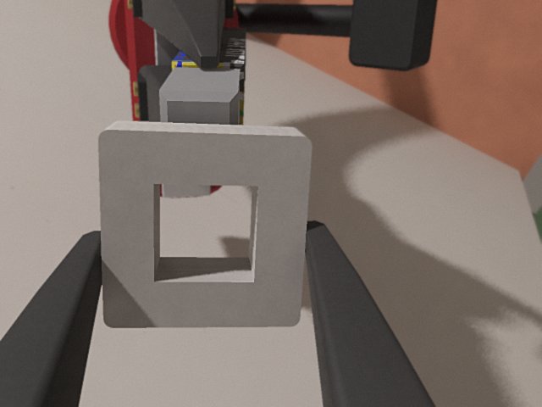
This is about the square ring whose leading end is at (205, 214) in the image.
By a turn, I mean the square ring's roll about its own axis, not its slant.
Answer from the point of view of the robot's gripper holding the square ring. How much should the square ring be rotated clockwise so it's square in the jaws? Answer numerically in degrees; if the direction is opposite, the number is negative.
-5

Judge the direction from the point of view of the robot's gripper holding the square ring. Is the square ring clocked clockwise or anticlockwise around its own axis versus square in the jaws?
Clockwise

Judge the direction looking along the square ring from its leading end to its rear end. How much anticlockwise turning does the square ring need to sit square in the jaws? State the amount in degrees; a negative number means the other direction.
-5
